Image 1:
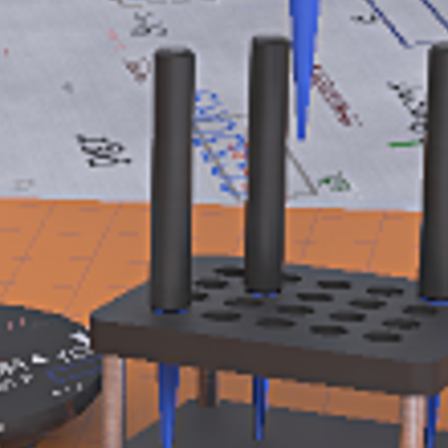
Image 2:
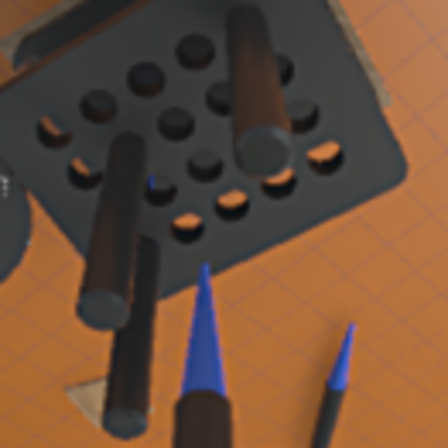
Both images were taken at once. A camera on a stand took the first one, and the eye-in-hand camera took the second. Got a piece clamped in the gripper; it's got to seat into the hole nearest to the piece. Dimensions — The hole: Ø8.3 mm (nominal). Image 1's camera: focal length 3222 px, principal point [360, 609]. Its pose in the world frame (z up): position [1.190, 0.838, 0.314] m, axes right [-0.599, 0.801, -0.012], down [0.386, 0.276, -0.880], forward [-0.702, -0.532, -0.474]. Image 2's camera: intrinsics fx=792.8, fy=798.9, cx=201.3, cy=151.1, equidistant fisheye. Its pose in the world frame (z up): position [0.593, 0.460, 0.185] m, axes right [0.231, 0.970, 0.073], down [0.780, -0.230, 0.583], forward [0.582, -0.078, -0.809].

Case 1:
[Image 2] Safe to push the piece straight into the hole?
Yes. It's lined up and straight, so guide it straight in.
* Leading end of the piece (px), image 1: [301, 140]
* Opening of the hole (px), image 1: [295, 310]
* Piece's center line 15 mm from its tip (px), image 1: [303, 68]
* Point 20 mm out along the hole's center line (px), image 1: [298, 217]
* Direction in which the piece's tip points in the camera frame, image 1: [-0.03, 0.94, 0.34]
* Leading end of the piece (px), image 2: [204, 266]
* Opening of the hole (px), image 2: [204, 167]
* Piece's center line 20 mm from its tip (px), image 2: [203, 342]
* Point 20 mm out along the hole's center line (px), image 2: [204, 217]
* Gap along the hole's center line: 3.62 cm
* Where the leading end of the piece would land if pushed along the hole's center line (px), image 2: [204, 166]
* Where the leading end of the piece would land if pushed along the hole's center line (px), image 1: [295, 309]
